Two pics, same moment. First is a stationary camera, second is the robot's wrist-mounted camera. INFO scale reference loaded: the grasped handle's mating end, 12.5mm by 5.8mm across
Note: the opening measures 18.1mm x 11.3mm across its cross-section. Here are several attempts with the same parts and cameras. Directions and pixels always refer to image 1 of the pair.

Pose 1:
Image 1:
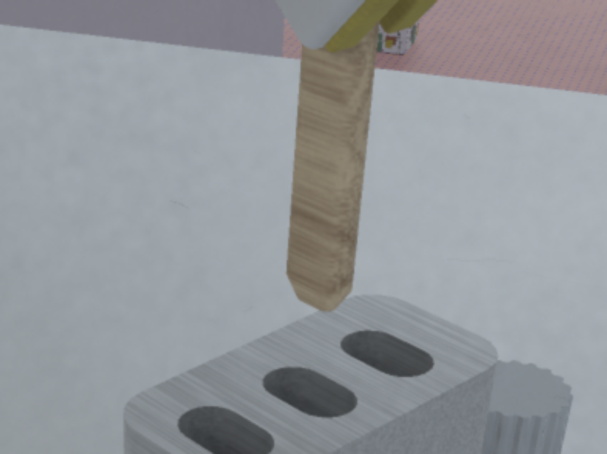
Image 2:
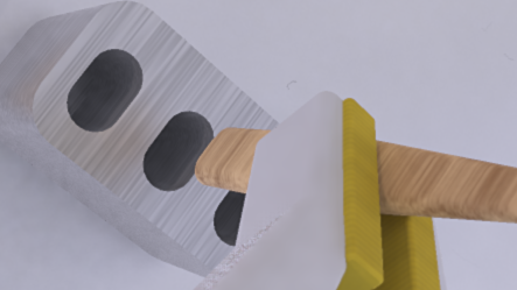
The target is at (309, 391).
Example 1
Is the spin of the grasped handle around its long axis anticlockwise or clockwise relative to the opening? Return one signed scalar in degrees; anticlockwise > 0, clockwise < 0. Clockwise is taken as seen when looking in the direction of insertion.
0
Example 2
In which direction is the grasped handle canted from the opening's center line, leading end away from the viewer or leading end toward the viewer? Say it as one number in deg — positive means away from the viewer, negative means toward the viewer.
0
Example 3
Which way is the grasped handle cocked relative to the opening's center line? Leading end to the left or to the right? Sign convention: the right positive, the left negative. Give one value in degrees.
0
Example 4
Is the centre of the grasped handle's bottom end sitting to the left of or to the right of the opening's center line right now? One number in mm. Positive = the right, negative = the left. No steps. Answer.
0.0
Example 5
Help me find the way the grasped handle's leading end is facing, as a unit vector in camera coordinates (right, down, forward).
[0.04, 0.82, 0.58]
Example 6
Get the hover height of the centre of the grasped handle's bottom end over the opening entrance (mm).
17.5 mm

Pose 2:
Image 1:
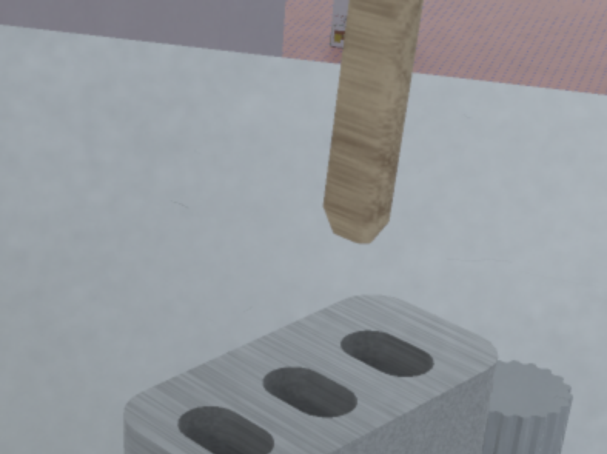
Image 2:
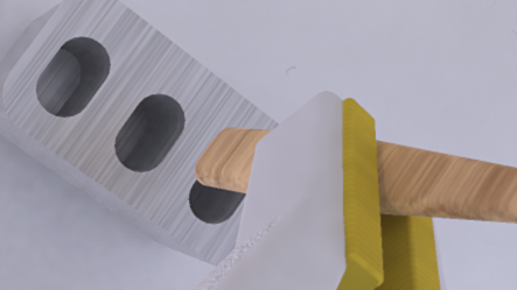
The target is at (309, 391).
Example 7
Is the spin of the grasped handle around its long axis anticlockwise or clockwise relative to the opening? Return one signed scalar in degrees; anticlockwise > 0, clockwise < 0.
-2
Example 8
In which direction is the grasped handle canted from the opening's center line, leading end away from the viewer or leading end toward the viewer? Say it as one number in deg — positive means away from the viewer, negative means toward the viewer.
-6
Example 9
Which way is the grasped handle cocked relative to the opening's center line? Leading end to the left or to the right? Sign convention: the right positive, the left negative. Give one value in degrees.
-2
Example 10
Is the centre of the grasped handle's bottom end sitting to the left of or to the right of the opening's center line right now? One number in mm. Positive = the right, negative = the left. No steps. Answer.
4.7
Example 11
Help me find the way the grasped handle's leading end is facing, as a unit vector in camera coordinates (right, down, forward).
[-0.02, 0.87, 0.50]
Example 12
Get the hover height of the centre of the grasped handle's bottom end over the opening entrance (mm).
27.2 mm

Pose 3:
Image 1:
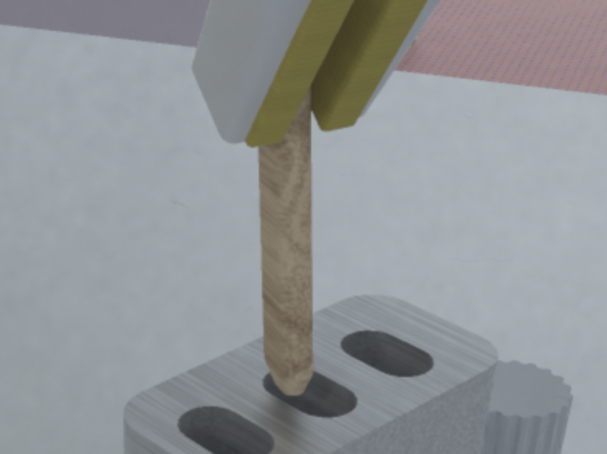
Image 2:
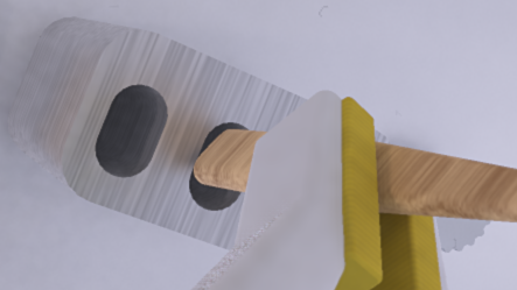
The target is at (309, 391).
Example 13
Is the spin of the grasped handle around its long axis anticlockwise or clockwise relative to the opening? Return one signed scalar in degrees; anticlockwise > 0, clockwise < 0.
-24
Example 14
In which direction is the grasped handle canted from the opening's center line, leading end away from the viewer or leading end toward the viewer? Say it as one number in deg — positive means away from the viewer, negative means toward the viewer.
-4
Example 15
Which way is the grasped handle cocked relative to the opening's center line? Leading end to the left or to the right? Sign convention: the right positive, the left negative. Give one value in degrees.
5
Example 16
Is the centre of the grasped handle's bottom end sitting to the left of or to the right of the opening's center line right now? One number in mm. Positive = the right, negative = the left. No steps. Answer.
-3.6
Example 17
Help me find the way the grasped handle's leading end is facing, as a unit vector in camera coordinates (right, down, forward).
[0.10, 0.86, 0.50]
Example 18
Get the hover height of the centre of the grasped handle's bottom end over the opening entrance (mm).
2.1 mm

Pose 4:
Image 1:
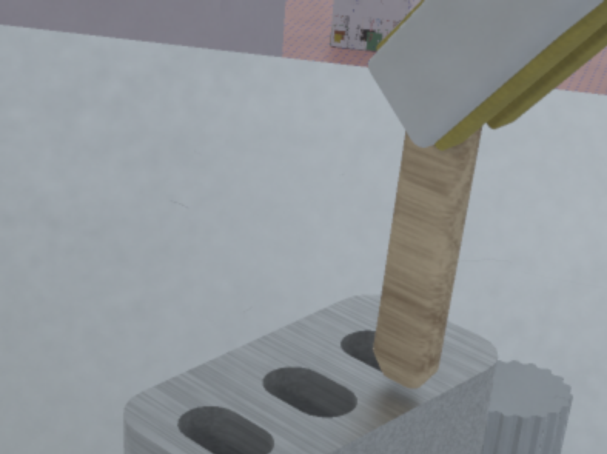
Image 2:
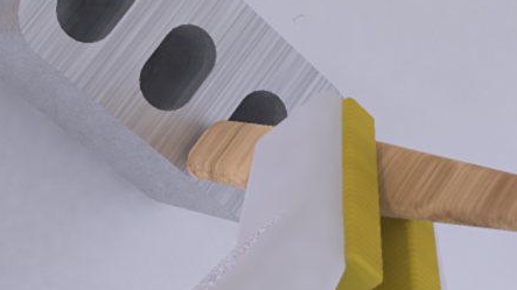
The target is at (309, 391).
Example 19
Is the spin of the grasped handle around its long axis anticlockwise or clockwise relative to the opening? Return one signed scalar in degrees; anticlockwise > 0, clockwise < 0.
0
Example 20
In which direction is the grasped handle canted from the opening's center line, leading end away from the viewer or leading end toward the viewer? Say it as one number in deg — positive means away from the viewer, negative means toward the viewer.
-2
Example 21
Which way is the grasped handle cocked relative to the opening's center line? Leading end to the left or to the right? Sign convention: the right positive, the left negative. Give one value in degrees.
-2
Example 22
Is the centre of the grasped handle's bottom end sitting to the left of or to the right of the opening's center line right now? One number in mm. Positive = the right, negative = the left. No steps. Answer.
15.3
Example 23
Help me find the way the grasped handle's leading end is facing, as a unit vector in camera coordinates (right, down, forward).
[0.00, 0.83, 0.56]
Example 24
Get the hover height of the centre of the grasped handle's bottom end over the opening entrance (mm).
1.7 mm
